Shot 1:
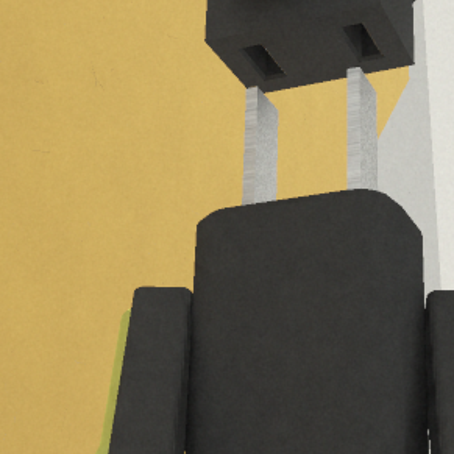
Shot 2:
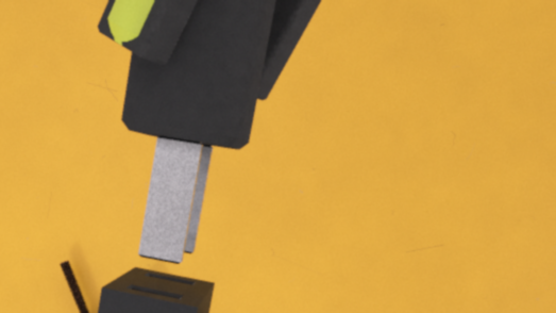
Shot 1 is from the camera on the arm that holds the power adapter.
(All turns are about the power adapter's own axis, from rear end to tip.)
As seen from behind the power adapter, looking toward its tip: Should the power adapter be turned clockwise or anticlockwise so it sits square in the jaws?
Clockwise
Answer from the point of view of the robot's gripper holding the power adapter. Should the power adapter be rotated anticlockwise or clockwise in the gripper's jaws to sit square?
Clockwise
